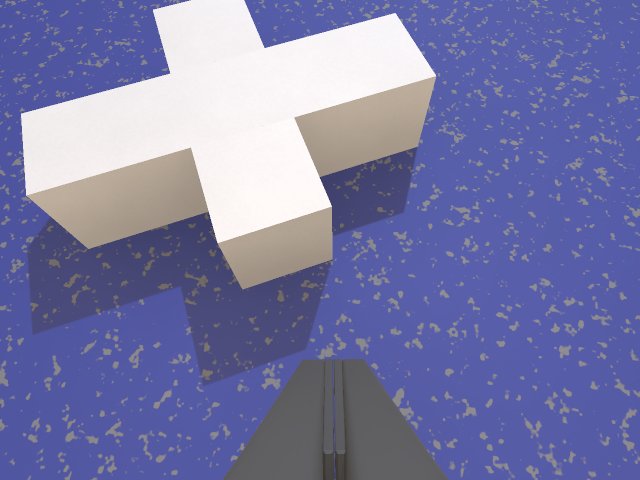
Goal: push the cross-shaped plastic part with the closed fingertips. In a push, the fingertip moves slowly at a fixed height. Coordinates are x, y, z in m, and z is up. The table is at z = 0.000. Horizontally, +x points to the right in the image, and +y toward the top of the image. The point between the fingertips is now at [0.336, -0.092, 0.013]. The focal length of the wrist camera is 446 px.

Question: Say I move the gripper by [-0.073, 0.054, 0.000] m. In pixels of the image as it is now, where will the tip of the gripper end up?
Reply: [69, 189]

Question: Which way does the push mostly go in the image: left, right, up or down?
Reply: left

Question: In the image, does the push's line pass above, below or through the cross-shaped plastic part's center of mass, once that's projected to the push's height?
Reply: Below it

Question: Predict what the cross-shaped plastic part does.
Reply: It slides, and turns clockwise by about 15° (seen from above).

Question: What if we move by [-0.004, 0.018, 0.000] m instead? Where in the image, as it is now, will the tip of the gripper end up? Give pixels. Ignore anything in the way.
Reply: [315, 313]

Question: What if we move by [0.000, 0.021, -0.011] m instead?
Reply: [332, 313]

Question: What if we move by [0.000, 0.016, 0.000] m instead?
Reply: [332, 319]

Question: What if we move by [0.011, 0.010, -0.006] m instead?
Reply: [378, 350]
